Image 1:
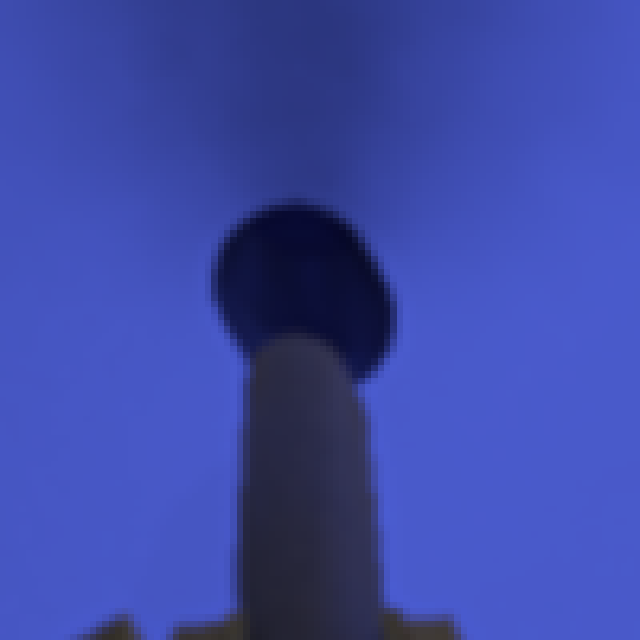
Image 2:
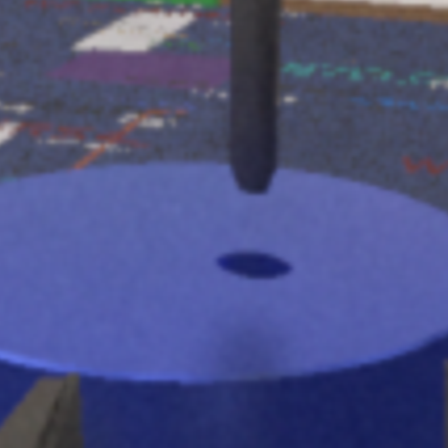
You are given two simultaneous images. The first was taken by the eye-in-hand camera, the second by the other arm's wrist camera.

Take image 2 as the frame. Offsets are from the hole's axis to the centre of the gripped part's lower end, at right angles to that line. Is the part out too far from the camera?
Yes
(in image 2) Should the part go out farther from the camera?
No
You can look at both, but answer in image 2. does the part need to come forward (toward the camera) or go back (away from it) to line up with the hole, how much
forward, 1.9 mm
